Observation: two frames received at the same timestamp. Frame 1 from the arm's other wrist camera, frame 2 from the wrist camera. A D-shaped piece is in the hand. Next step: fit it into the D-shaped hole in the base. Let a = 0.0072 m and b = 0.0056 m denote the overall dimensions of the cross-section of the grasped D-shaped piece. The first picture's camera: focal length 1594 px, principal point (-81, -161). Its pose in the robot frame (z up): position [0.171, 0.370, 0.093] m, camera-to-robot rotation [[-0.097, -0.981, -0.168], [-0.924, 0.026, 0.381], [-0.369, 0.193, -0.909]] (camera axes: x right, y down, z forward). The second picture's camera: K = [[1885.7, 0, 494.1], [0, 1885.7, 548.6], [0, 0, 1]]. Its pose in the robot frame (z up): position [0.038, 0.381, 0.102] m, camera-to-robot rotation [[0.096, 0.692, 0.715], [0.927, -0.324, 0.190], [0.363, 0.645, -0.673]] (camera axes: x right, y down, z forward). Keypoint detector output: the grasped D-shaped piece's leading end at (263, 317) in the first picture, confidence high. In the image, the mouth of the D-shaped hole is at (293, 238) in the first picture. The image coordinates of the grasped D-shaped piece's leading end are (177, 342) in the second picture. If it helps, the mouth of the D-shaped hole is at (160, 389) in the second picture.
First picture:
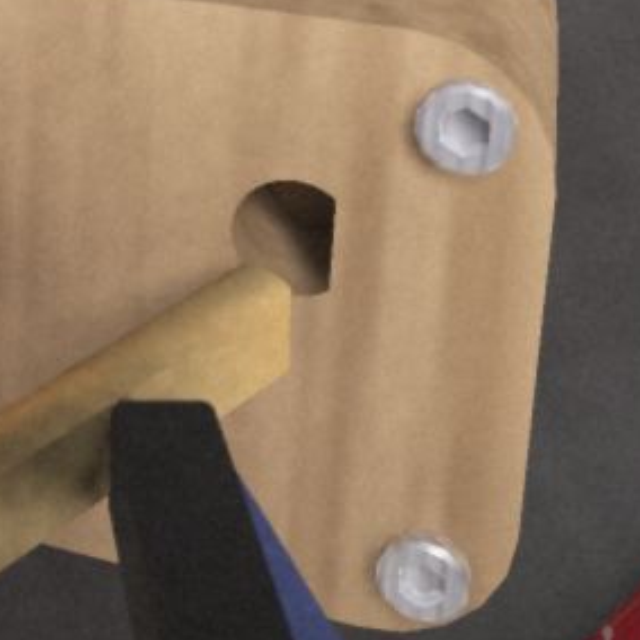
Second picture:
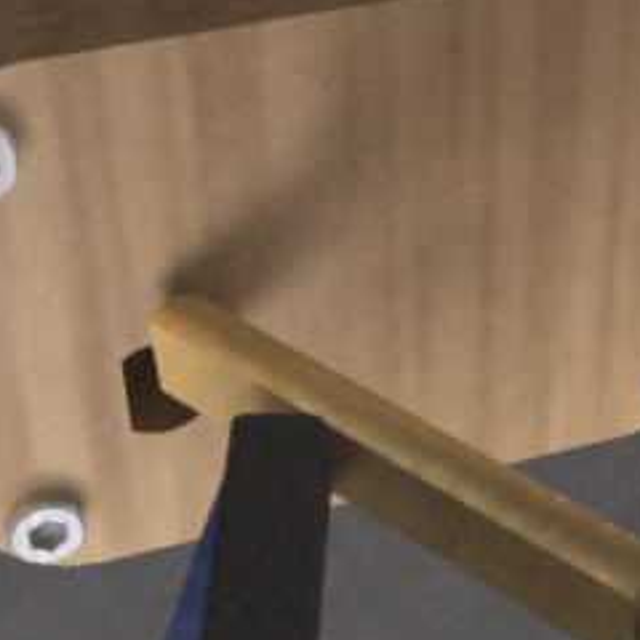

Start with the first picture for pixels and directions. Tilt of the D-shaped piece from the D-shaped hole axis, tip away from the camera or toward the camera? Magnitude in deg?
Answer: Toward, 11°
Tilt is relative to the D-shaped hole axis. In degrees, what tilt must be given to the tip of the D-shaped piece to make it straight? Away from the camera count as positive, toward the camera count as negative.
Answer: +11°
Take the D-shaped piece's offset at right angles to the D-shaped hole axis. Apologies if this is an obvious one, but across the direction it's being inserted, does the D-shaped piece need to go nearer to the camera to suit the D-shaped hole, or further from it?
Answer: nearer
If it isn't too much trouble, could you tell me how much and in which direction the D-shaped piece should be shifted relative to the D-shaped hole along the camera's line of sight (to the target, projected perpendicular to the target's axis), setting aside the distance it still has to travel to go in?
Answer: 5 mm toward the camera
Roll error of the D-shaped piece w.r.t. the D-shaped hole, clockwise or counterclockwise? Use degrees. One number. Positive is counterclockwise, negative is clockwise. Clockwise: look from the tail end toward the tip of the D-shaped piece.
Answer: 2
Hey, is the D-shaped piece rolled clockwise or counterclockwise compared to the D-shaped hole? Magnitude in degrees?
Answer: Counterclockwise, 2°
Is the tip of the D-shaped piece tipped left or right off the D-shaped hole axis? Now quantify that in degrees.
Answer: Right, 24°
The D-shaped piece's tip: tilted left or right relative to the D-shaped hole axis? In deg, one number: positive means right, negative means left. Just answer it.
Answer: 24
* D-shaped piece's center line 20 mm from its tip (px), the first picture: (54, 453)
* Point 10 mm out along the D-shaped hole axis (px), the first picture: (267, 309)
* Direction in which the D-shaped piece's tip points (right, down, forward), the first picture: [0.74, -0.19, 0.65]
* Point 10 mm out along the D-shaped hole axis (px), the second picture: (196, 474)
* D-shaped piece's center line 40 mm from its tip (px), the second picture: (616, 595)
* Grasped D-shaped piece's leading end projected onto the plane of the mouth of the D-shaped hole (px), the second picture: (171, 328)
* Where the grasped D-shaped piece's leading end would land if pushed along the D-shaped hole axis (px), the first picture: (268, 305)
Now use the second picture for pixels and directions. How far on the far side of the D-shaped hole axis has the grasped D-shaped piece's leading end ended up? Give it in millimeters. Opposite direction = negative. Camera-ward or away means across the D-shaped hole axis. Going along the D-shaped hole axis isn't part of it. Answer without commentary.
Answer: -5
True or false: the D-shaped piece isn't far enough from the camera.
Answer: True
